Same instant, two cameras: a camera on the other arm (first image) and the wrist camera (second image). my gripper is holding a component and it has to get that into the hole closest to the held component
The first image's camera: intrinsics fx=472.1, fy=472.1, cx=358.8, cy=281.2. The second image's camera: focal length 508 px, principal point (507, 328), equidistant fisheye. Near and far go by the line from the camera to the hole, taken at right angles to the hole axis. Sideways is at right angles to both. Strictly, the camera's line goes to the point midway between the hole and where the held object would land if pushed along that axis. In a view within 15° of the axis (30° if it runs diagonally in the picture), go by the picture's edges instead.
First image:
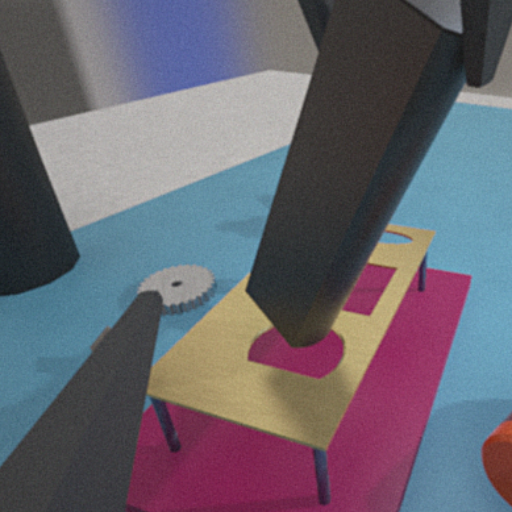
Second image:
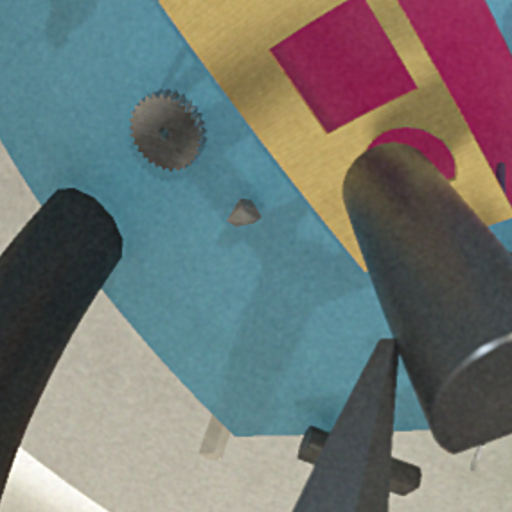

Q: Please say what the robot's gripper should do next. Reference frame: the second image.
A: Swing the component's back end 19° left and 17° away from the camera, pivoting on its tip. Roll it 23° counterclockwise, as seen from its back end. Shift the component 5.2 mm right. Then push it straight in.
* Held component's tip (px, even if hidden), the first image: (288, 309)
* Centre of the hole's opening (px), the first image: (295, 349)
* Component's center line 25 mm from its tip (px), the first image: (305, 269)
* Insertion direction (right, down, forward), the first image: [0.02, 0.83, 0.55]
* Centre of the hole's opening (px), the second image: (408, 170)
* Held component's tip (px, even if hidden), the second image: (389, 187)
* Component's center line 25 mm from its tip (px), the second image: (403, 212)
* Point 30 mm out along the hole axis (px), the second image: (396, 209)
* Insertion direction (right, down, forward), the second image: [0.01, -0.74, 0.67]
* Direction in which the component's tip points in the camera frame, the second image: [-0.40, -0.59, 0.70]
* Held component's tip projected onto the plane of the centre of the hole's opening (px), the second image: (397, 166)
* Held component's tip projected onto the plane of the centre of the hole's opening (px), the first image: (292, 341)
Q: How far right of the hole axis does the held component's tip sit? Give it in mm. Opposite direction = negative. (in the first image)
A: -0.9
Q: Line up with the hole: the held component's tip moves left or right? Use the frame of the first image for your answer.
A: Right
